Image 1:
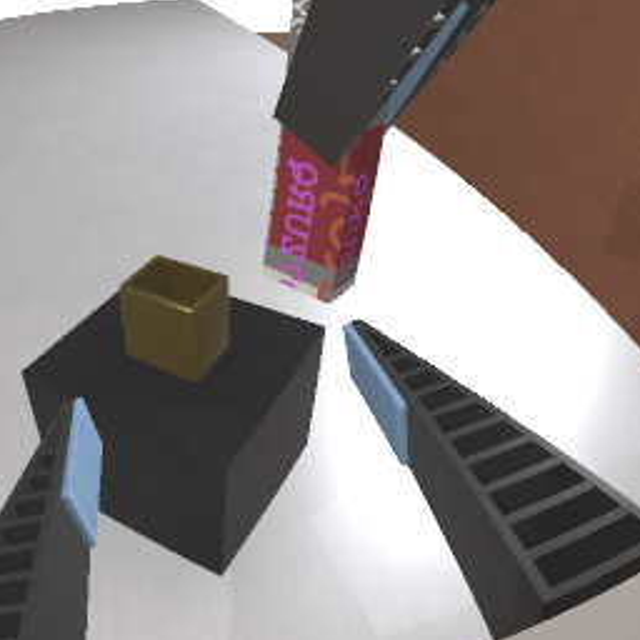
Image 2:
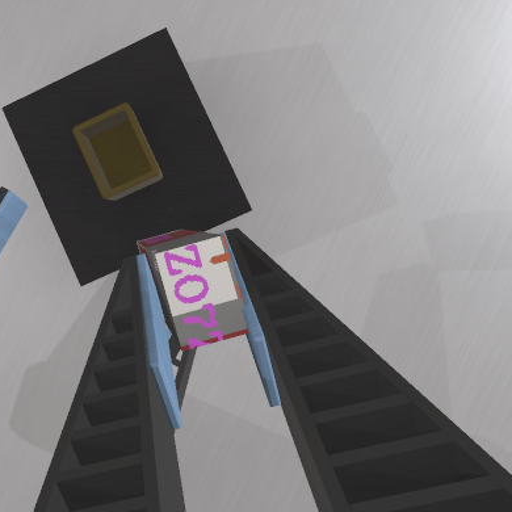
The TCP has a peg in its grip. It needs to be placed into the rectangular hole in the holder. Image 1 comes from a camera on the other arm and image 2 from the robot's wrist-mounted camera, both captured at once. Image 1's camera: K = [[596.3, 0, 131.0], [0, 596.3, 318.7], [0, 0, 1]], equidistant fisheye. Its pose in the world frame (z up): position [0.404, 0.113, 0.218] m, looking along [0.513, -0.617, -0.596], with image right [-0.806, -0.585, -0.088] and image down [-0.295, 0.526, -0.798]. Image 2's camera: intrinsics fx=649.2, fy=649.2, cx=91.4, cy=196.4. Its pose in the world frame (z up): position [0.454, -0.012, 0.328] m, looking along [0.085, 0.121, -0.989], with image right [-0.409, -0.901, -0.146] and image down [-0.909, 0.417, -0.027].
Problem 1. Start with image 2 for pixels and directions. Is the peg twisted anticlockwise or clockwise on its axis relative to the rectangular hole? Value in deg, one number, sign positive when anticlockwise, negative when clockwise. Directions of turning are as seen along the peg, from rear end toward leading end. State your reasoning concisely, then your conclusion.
Across its leading end, its midline runs from (145, 272) to (189, 260)
Matched to the rectangular hole, that would run from (146, 275) to (188, 256)
So it's rolled about 9° clockwise
Final answer: -9
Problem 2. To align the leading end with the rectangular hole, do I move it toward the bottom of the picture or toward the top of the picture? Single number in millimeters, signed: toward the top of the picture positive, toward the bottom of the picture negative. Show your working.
Leading end at (167, 266), rectangular hole at (115, 150)
Gap along the axis ≈ 12.4 mm
Pushed straight in, it lands at (168, 263)
Its miss has a component of 112.7 px toward the bottom of the picture
Scale that way ≈ 3.24 px/mm
Offset = 112.7 / 3.24 = 34.8 mm
Final answer: 34.8
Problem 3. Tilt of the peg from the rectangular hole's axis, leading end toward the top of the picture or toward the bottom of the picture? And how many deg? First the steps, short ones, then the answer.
Leading end at (167, 266)
50 mm back along its center line: (190, 283)
If it were straight, that would be at (160, 285)
The difference has a component of 1.5 px toward the top of the picture
At about 4.76 px/mm, that's 1.5 / 4.76 = 0.3 mm
Its rear end leans asin(0.3 / 50) = 0° that way
Final answer: 0°
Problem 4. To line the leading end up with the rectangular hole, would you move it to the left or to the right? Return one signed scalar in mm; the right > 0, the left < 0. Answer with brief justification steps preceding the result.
Leading end at (167, 266), rectangular hole at (115, 150)
Gap along the axis ≈ 12.4 mm
Pushed straight in, it lands at (168, 263)
Its miss has a component of 53.0 px to the right
Scale that way ≈ 3.24 px/mm
Offset = 53.0 / 3.24 = 16.4 mm
Final answer: -16.4
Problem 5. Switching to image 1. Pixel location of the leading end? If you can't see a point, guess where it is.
(308, 279)
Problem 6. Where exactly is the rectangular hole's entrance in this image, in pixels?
(174, 280)
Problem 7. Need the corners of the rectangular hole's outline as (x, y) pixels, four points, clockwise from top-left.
(126, 284), (158, 258), (221, 277), (192, 306)
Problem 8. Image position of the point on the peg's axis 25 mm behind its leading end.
(325, 180)
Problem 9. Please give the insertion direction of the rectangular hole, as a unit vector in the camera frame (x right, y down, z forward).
[0.09, 0.80, 0.60]
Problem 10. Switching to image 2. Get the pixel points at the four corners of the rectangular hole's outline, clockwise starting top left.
(78, 131), (124, 109), (152, 170), (106, 192)
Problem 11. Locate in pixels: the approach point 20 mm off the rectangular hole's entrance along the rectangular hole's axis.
(107, 143)
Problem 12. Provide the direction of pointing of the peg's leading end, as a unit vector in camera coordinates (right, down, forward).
[0.02, 0.03, 1.00]
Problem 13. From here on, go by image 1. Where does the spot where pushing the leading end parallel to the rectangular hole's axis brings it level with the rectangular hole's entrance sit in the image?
(304, 321)
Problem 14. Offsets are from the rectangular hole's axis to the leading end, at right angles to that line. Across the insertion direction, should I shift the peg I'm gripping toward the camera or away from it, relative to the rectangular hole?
I should shift it away from the camera.
